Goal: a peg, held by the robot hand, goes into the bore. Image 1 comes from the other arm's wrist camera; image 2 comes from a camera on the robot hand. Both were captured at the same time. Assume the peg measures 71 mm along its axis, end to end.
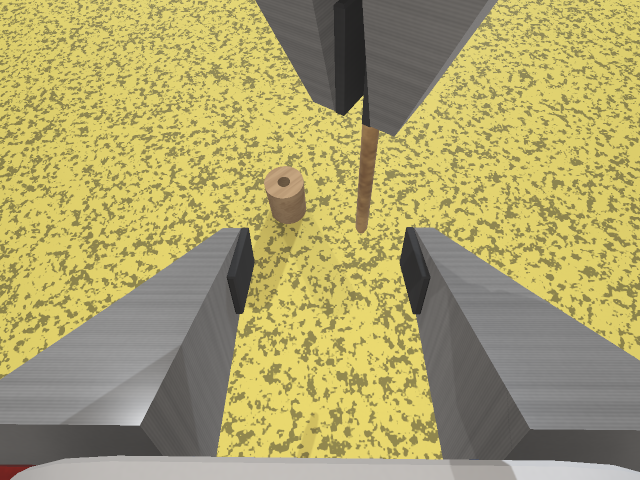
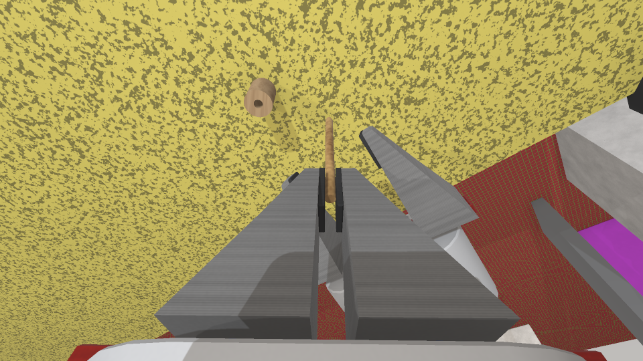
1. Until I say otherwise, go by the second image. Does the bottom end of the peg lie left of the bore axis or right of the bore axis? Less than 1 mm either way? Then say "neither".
right
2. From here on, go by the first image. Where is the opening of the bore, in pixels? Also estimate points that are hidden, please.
(283, 181)
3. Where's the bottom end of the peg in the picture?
(361, 230)
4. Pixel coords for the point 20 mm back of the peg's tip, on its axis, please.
(364, 198)
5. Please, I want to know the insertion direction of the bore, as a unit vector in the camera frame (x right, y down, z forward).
[0.03, 0.45, 0.89]
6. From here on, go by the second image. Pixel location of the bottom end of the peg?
(329, 119)
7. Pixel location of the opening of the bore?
(258, 104)
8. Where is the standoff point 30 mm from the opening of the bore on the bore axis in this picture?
(249, 127)
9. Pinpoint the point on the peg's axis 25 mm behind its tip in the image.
(329, 140)
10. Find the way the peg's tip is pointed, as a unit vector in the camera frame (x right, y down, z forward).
[0.02, -0.63, 0.77]
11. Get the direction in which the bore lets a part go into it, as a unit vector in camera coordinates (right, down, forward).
[-0.04, -0.64, 0.77]
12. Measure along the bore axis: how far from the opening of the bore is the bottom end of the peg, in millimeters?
10 mm
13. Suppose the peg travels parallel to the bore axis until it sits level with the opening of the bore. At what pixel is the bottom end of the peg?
(328, 111)
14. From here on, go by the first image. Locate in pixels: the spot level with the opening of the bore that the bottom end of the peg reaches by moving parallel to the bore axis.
(358, 242)
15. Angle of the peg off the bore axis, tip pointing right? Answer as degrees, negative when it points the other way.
2.0
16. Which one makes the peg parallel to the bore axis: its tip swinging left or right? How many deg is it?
2.0 degrees left
